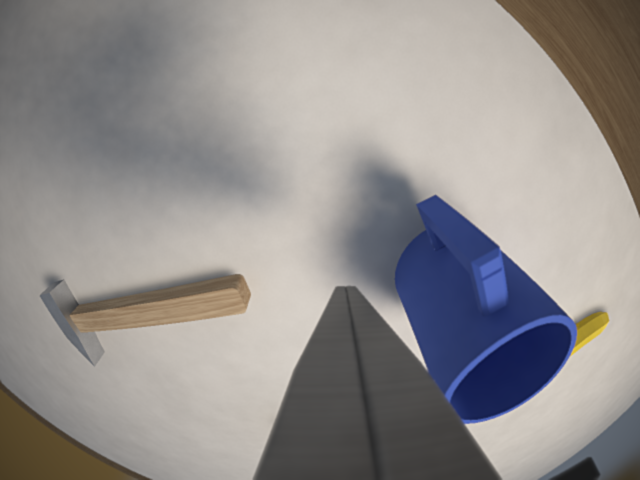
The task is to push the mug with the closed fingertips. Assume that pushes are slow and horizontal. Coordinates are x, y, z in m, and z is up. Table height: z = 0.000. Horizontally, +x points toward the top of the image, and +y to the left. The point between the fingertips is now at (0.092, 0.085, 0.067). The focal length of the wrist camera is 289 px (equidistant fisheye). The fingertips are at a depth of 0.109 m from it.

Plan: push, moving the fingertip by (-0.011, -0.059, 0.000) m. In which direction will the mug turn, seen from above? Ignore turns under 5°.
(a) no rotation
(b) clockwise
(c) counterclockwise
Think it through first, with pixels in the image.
The push goes from (345, 291) to (474, 306).
In the image, it goes mostly right.
The center of mass is at (468, 300). Projected to the push's height, it's at (488, 329).
The push's line passes above the center of mass.
Pushing right, above the center of mass, turns it clockwise.
Answer: b

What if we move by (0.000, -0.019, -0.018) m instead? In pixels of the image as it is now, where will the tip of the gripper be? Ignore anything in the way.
(383, 266)

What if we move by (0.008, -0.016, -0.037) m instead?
(372, 232)
